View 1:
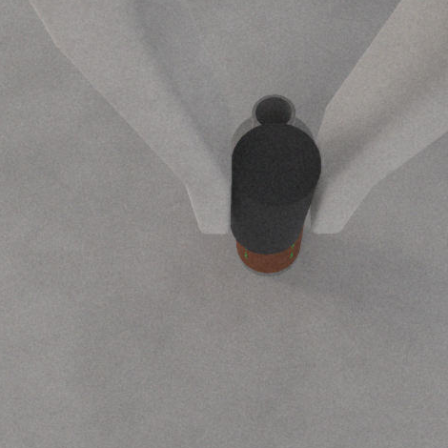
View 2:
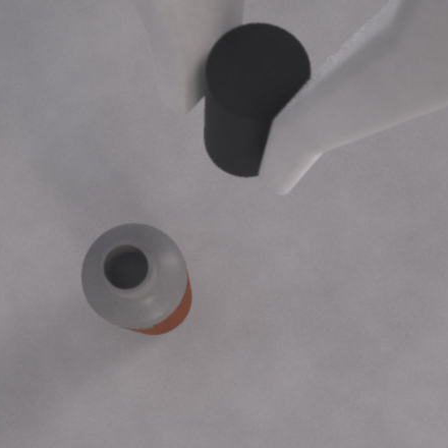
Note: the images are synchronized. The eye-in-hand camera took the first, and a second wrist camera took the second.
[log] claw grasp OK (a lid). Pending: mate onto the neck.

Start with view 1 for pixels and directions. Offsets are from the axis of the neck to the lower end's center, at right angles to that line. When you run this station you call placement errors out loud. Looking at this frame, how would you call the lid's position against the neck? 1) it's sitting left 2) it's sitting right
1
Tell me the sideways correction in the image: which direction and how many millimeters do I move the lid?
Right, 0.9 mm
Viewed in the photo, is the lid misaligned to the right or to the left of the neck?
Left
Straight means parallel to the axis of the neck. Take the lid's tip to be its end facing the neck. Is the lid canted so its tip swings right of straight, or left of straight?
Left
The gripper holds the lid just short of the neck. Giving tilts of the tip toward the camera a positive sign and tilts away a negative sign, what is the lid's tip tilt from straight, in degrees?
-4.6°
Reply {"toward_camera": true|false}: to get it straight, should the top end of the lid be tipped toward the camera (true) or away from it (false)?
{"toward_camera": false}
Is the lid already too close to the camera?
Yes
